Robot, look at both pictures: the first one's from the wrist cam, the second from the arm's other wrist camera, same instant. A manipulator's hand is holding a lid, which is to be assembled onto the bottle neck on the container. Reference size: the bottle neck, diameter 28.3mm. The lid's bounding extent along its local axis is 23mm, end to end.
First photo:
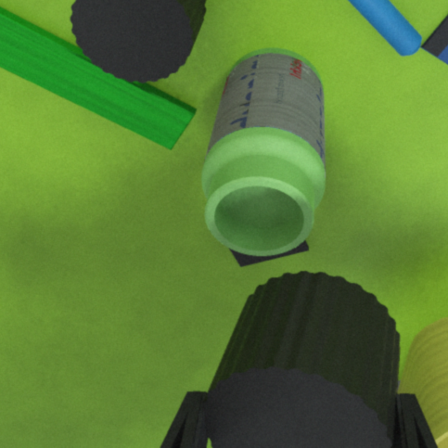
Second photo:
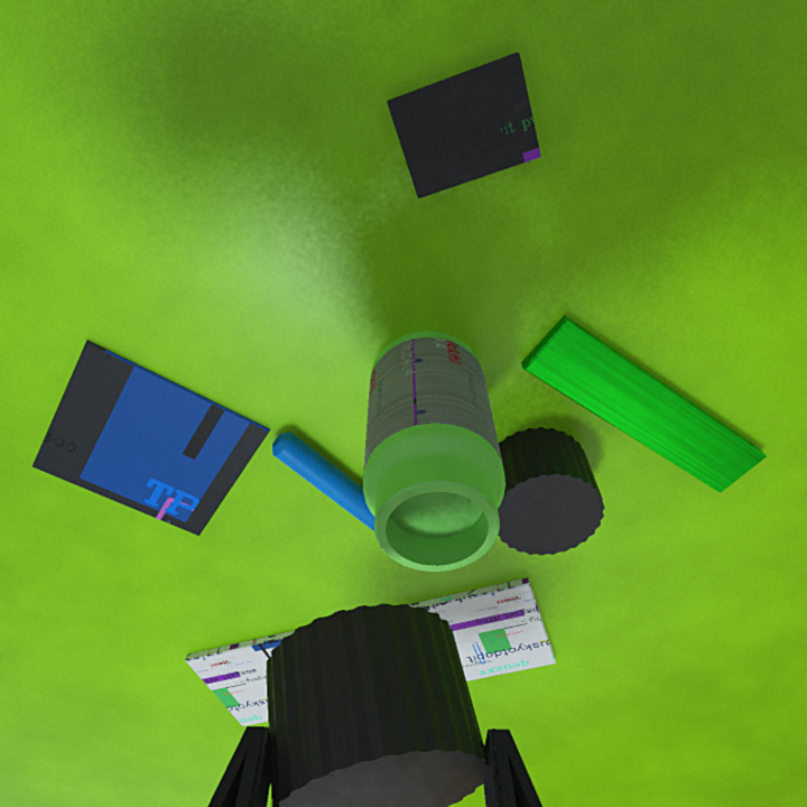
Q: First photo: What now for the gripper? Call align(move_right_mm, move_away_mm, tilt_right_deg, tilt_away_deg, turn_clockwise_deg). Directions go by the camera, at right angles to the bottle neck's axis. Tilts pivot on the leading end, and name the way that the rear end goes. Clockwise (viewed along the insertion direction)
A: align(-15.4, -0.2, 12, 8, 0)
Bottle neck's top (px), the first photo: (259, 219)
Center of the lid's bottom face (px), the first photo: (319, 334)
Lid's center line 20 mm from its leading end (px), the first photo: (298, 420)
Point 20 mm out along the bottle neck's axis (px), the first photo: (251, 282)
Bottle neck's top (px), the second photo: (437, 530)
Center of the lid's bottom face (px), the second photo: (361, 655)
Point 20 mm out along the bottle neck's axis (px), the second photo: (442, 602)
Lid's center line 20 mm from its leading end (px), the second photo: (380, 774)
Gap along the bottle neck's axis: 32.8 mm
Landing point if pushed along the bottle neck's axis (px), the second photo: (368, 526)
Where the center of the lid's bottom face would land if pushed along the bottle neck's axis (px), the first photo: (318, 223)
